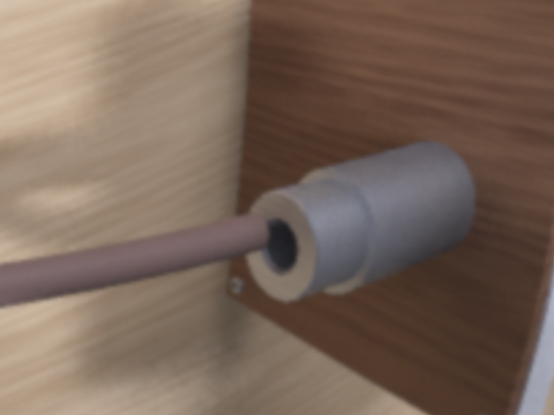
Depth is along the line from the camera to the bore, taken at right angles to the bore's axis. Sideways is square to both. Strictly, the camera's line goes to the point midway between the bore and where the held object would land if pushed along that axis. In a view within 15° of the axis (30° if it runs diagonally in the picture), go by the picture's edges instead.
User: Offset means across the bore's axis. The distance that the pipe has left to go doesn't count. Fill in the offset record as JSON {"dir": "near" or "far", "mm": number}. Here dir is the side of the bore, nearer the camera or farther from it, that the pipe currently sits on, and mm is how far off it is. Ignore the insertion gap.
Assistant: {"dir": "far", "mm": 5.9}
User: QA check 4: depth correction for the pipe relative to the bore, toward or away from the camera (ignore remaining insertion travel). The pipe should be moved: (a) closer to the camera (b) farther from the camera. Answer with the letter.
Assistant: a
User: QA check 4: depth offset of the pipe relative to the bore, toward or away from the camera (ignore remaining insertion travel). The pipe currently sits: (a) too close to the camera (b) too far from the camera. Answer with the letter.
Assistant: b
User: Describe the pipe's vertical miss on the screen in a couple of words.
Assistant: Too far up
